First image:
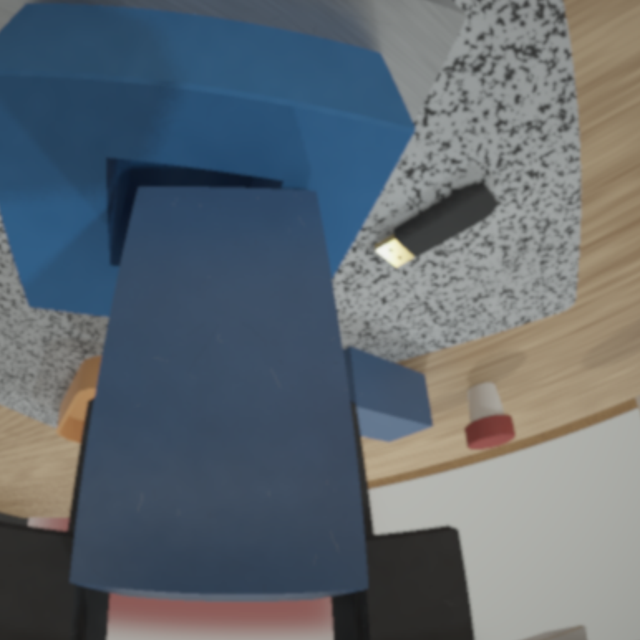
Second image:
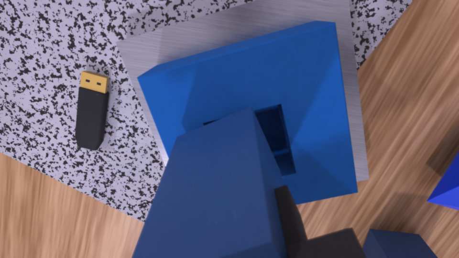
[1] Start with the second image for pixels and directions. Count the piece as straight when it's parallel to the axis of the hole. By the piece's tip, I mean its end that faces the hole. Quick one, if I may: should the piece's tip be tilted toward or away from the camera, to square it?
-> Away
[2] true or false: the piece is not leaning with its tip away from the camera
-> true
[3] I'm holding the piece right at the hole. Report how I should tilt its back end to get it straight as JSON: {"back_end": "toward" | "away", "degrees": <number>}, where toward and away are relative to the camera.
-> {"back_end": "toward", "degrees": 4}
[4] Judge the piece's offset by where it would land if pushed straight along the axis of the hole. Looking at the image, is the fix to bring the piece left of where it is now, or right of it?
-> The fix is to bring it right.
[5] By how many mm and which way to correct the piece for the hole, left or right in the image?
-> 9.1 mm right
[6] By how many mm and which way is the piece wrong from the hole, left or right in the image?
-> 9.1 mm left
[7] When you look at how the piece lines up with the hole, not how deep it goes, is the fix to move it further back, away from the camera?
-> No
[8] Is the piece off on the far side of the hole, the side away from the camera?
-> Yes
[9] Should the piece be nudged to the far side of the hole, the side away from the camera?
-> No
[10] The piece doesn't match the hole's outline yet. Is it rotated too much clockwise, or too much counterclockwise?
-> It's rotated too much counterclockwise.
